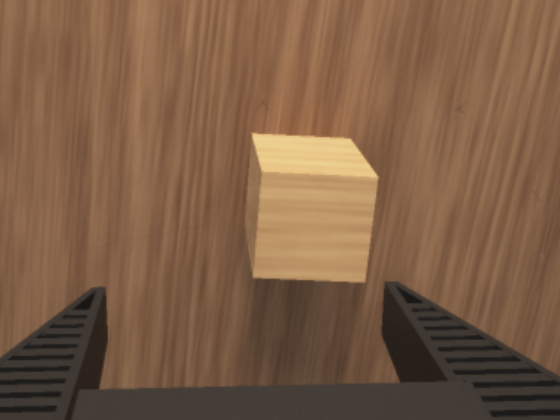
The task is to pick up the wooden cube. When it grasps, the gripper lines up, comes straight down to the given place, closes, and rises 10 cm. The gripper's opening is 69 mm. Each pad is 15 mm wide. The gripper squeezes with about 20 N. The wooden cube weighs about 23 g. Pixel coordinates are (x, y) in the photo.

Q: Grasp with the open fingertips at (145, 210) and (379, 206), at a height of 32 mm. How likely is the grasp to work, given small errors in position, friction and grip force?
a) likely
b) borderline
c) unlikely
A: b
